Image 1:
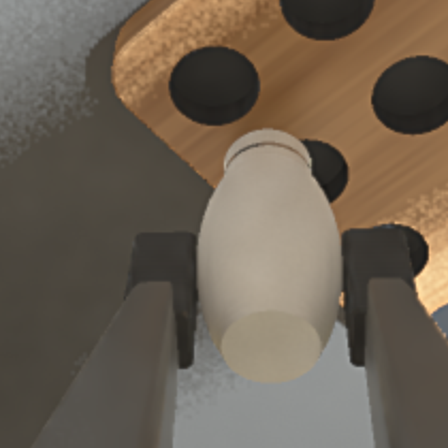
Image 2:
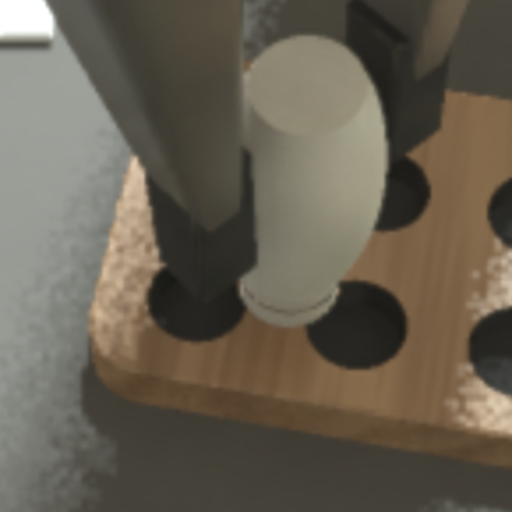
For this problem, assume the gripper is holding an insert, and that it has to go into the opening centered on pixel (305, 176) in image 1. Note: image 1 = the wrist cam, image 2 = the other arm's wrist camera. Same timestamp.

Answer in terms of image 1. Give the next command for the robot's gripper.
Move the insert 7.1 mm to the right and 9.8 mm away from the viewer. Then guide it straight in.

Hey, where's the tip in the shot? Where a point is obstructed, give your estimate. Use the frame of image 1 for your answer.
(267, 163)

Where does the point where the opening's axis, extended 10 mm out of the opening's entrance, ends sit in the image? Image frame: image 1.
(309, 204)

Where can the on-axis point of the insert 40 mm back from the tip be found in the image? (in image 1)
(270, 306)

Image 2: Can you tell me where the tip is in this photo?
(288, 284)

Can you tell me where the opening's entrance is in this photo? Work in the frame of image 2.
(356, 324)

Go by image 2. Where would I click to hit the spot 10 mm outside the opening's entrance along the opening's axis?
(363, 291)

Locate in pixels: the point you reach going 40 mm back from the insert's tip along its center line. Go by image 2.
(303, 131)

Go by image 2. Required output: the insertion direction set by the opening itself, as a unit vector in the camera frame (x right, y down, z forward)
[0.03, 0.36, 0.93]

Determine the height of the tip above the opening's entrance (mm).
9.1 mm

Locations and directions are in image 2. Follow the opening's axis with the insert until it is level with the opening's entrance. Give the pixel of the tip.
(285, 313)

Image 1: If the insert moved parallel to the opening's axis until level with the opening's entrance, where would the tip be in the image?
(265, 138)
